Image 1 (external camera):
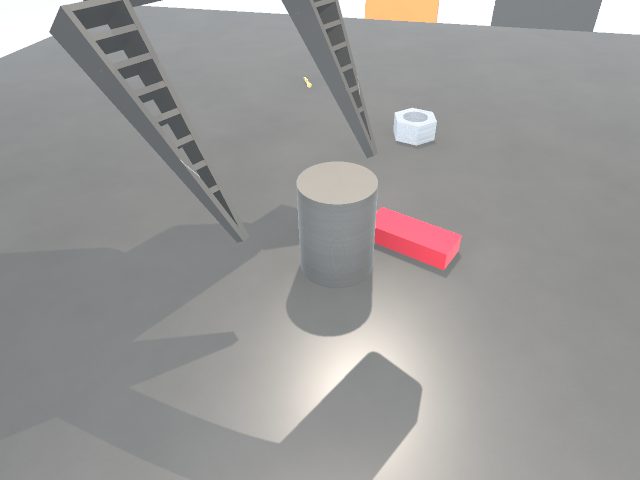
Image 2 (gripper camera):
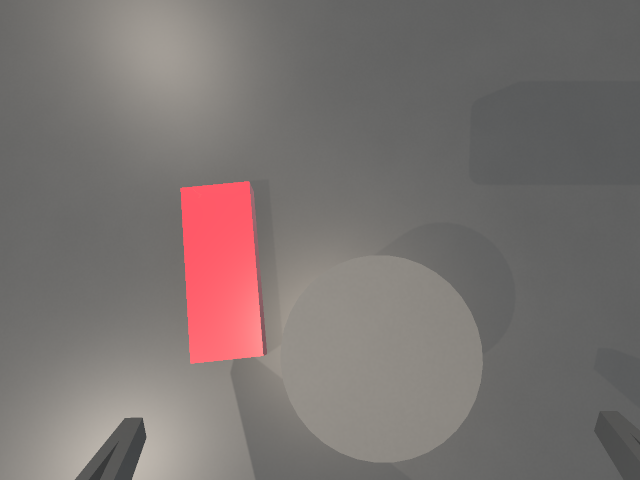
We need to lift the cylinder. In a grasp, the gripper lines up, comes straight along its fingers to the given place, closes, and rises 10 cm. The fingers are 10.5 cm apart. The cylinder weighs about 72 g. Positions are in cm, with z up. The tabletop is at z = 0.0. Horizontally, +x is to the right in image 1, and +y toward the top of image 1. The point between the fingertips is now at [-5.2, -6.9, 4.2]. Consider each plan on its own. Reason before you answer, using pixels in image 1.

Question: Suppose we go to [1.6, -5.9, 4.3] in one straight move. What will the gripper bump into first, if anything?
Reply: Path of the gripper's tip: [315, 193] to [433, 179]
Height above the table: 4.2 cm to 4.3 cm
After 4.1 cm, a finger hits the cylinder at [313, 202].
Answer: The cylinder

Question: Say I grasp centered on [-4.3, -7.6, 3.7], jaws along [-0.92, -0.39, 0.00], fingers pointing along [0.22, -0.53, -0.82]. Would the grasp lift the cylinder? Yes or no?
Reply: Open fingertips: [237, 230] and [412, 186]
Their height above the table: 3.7 cm
Way in: clear.
The fingers overlap it by 2.4 cm from their tips.
Width at the pads: 4.1 cm
Once gripped, the pads press on it about 10° from head-on.
Weight: about 72 g
Center of mass: [336, 225]
The pads can hold that.
Answer: Yes
